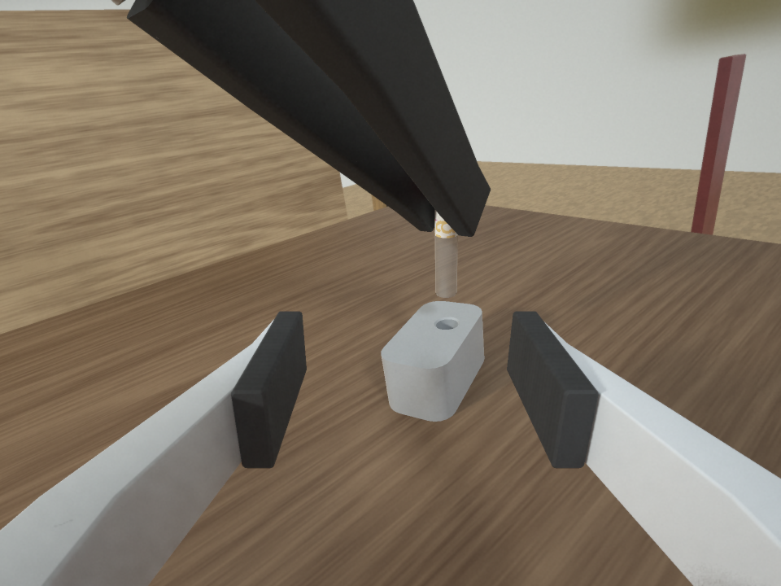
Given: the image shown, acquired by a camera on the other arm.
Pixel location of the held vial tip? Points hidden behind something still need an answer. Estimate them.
(445,293)
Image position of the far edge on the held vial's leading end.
(445,289)
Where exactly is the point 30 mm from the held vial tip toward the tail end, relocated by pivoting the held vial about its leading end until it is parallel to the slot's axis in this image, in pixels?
(440,230)
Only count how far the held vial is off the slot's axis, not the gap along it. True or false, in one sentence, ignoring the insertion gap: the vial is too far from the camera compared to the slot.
False, it is not too far from the camera.
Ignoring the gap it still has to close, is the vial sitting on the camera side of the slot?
Yes
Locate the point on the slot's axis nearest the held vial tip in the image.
(443,287)
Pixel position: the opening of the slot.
(446,323)
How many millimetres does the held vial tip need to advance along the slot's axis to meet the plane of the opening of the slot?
19.1 mm
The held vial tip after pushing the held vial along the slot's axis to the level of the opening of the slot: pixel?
(449,329)
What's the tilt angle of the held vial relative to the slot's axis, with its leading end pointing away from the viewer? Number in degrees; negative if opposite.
+2
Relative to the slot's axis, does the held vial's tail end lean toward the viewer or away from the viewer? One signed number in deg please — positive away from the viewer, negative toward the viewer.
-2
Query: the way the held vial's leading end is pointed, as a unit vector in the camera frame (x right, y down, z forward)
[0.05, 0.89, 0.45]
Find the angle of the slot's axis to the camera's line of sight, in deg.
61°
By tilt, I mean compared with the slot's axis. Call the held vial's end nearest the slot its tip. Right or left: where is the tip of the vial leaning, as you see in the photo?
left
